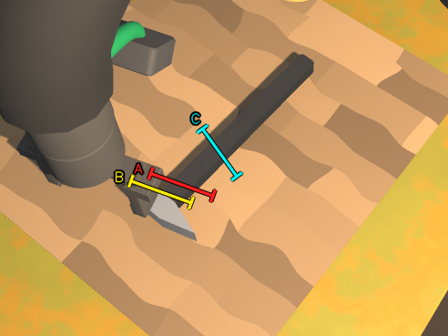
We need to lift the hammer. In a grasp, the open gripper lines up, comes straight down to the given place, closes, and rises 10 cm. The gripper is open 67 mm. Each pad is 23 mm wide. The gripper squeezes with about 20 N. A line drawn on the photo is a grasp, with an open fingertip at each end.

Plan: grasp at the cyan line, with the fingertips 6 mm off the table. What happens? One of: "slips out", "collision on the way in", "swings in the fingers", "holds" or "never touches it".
holds
